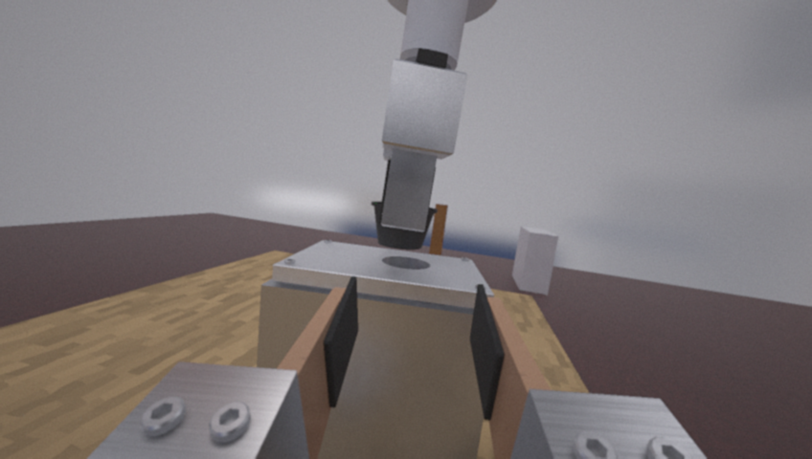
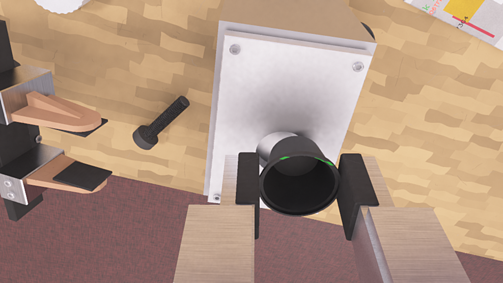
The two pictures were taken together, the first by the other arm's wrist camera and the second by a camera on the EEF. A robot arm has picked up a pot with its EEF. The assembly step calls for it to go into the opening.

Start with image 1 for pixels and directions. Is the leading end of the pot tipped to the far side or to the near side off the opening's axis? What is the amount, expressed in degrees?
0°
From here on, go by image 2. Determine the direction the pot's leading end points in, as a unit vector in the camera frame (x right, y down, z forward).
[0.01, -0.57, 0.82]
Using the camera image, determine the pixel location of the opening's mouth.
(281, 153)
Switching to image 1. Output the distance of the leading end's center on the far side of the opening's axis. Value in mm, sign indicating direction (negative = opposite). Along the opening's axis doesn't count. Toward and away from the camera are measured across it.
5.8
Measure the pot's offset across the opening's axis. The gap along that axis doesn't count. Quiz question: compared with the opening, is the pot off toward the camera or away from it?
Away from it
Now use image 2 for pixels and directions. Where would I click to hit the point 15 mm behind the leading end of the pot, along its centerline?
(297, 175)
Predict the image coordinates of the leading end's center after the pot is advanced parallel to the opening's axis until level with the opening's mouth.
(293, 147)
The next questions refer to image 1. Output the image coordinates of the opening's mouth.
(406, 262)
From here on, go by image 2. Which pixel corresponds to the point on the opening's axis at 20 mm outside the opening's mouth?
(283, 177)
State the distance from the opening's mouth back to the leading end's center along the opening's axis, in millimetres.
8.7 mm
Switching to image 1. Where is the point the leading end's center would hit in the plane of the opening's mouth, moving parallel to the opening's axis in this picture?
(398, 259)
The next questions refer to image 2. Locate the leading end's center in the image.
(294, 156)
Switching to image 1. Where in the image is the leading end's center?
(399, 244)
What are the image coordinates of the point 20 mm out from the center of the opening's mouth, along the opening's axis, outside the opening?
(410, 228)
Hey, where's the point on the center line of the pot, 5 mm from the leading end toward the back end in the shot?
(400, 236)
